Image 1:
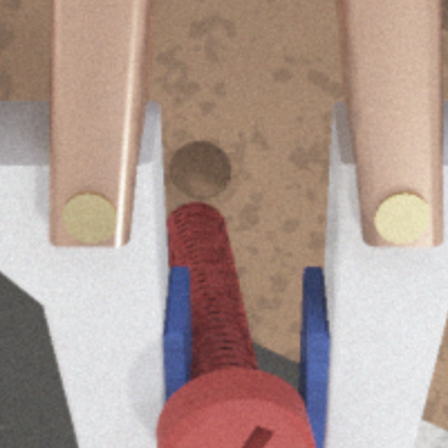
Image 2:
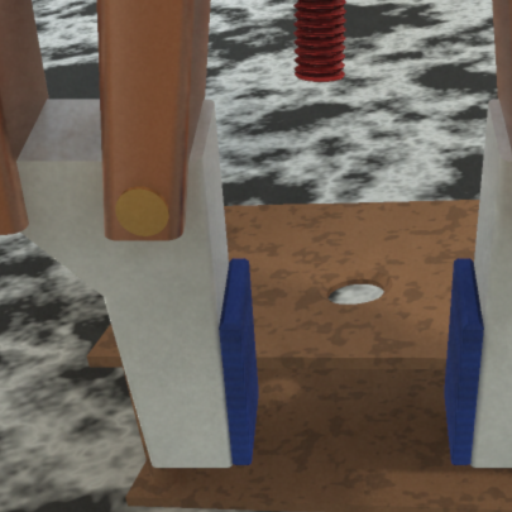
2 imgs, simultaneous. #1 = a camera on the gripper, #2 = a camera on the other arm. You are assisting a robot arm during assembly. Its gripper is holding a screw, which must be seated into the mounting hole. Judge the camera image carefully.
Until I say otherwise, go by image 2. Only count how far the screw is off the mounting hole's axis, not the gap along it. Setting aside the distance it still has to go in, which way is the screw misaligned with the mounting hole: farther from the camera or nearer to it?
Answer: Farther

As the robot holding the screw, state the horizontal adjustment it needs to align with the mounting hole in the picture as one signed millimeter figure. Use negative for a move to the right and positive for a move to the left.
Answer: -1.9 mm

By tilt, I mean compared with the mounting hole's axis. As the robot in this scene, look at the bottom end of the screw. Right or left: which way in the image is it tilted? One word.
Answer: left

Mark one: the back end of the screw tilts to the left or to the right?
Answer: right
